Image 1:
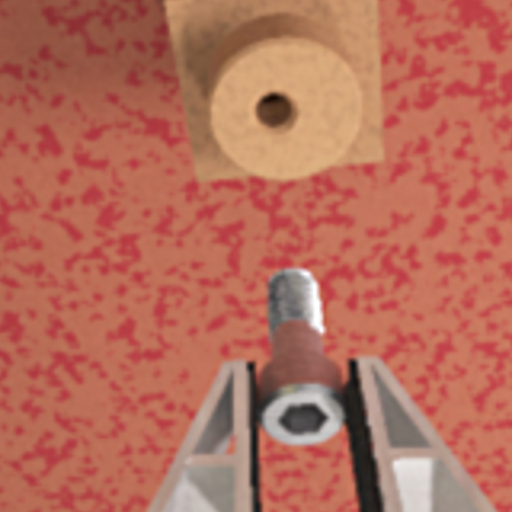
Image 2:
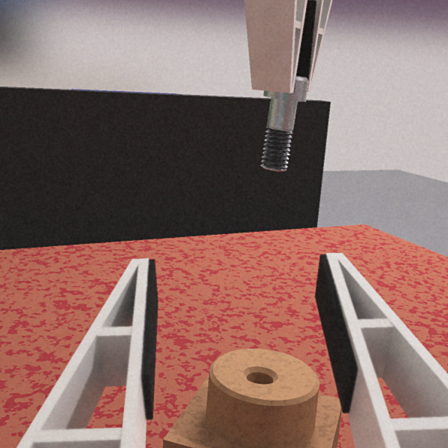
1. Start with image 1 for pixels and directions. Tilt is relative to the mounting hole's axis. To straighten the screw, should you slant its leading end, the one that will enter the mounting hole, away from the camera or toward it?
away
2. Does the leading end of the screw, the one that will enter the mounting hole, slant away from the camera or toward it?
toward
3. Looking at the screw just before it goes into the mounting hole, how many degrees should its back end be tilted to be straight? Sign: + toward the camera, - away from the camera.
+3°
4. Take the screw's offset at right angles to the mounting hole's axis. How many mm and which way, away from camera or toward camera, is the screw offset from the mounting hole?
2 mm toward the camera.
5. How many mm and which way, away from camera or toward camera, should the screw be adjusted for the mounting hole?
2 mm away from the camera.
